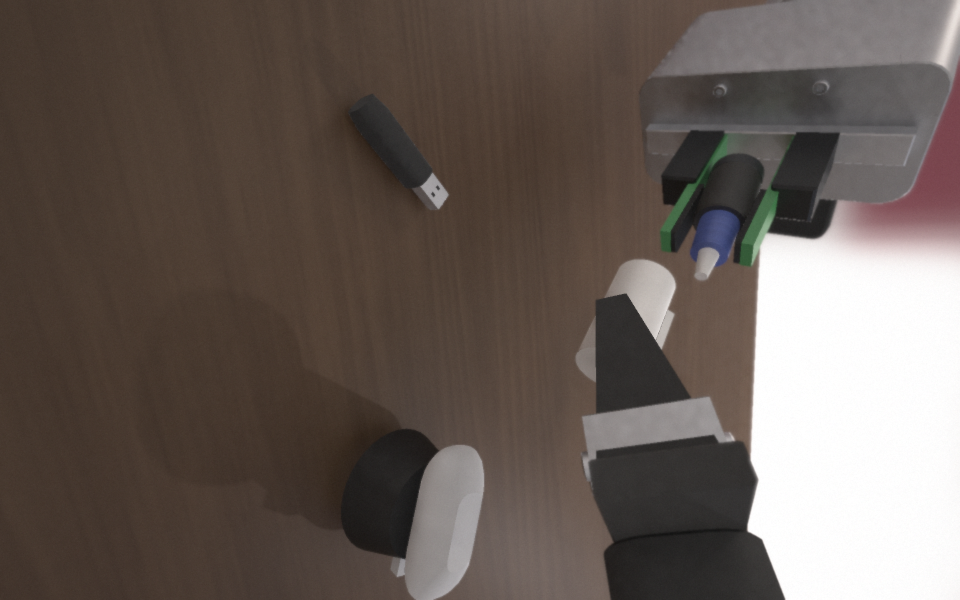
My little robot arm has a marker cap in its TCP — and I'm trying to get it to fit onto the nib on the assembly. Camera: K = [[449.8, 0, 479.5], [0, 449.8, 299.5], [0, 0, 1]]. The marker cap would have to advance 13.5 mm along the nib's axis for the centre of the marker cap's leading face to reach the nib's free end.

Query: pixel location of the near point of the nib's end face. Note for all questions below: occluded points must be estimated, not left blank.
[702, 272]

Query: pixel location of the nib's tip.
[700, 276]

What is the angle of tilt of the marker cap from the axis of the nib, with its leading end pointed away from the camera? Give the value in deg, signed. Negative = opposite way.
4

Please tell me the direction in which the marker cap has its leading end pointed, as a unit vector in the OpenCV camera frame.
[0.49, -0.70, 0.52]

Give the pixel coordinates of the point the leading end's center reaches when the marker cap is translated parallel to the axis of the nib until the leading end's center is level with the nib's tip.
[657, 252]

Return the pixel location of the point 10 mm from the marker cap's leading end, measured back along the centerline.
[636, 301]

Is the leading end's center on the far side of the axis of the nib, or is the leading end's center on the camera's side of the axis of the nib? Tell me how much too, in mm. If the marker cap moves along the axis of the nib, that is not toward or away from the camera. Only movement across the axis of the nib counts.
camera's side, 5.1 mm

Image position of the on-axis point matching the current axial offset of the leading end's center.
[690, 305]

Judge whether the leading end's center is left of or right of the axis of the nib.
left

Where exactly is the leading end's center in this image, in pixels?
[645, 280]

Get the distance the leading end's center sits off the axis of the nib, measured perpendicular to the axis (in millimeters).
16.4 mm

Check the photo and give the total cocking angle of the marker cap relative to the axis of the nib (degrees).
4°
